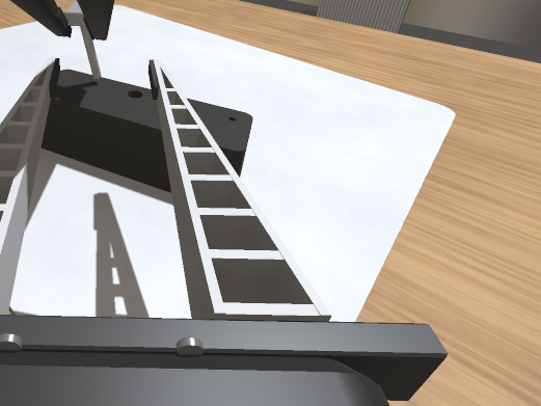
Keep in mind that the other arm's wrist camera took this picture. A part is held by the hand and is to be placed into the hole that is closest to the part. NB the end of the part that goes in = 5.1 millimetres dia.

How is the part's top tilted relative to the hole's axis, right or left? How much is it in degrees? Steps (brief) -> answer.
Lower end at [97, 76]
30 mm back along its center line: [86, 34]
If it were straight, that would be at [99, 29]
The difference has a component of 12.1 px left
At about 1.75 px/mm, that's 12.1 / 1.75 = 6.9 mm
Its top leans asin(6.9 / 30) = 13° that way, so its lower end points right
Final answer: 13° left

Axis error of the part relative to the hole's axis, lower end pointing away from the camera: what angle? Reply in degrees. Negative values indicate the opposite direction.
11

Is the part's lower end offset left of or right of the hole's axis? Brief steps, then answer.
Lower end at [97, 76], hole at [93, 83]
Gap along the axis ≈ 4.7 mm
Pushed straight in, it lands at [96, 83]
Its miss has a component of 4.0 px right
Scale that way ≈ 1.64 px/mm
Offset = 4.0 / 1.64 = 2.4 mm
Final answer: Right

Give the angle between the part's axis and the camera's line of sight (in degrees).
54
